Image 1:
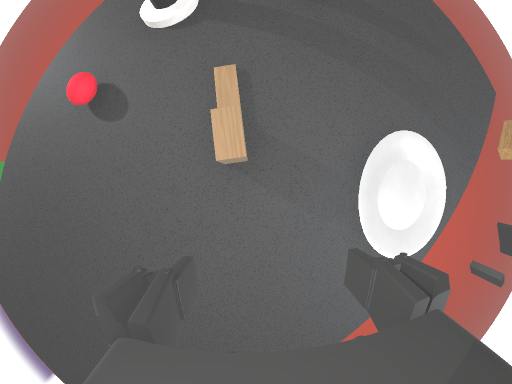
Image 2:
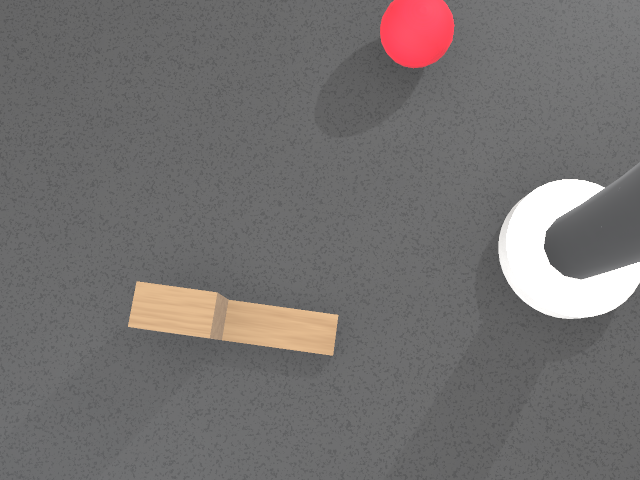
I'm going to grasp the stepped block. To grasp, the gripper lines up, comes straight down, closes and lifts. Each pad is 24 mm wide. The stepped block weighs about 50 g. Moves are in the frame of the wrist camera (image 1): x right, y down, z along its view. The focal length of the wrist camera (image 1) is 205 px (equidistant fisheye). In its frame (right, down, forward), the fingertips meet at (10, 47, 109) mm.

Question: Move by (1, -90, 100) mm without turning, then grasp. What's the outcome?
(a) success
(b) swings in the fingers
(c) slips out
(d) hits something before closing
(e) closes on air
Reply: d

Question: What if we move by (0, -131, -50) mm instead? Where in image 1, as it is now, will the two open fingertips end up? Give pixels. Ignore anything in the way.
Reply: (177, 3) and (369, 12)

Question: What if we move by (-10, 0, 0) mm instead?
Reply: (179, 273) and (330, 268)

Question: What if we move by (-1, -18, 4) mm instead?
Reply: (194, 244) and (344, 237)

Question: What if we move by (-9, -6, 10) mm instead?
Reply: (185, 259) and (327, 255)
